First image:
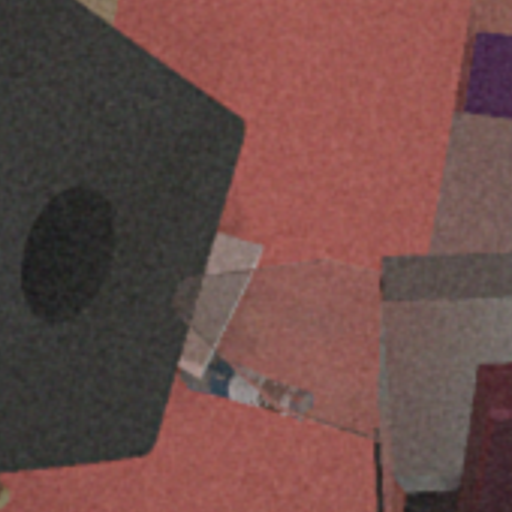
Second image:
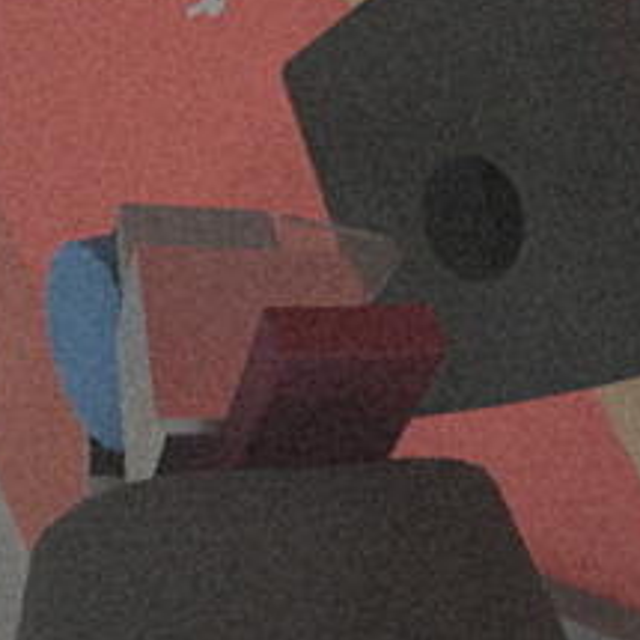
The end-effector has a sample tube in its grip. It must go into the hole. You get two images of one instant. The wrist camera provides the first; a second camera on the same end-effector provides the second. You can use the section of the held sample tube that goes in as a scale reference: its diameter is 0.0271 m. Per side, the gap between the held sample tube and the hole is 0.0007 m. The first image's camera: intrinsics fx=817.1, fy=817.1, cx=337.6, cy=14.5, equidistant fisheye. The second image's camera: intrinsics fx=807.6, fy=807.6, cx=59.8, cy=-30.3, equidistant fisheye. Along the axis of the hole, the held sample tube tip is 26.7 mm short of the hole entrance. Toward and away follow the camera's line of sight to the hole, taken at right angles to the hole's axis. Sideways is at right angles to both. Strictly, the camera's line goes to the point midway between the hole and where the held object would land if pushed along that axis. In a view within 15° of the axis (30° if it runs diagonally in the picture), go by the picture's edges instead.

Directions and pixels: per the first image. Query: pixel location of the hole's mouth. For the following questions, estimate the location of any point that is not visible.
(70,255)
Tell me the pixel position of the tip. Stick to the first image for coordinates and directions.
(183,295)
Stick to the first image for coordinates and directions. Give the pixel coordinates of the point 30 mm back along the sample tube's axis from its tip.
(338,344)
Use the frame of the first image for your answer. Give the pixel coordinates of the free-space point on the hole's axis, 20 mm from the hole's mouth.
(154,285)
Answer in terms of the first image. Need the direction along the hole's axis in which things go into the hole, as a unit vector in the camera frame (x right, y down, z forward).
[-0.92, -0.13, 0.38]
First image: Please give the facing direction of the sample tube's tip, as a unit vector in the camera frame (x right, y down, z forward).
[-0.91, -0.13, 0.39]
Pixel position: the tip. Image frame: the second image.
(387,253)
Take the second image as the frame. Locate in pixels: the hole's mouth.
(470,219)
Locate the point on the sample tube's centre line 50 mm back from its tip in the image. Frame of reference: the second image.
(167,326)
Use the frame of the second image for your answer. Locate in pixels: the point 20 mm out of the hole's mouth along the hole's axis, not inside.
(409,242)
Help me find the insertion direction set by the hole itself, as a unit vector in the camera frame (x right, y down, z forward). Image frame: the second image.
[0.91, -0.04, 0.41]
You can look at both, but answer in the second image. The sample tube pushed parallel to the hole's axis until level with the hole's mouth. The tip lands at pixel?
(471,221)
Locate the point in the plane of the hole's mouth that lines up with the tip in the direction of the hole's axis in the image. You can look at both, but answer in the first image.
(69,254)
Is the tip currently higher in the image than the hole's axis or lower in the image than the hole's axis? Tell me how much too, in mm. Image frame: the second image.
lower, 0.5 mm
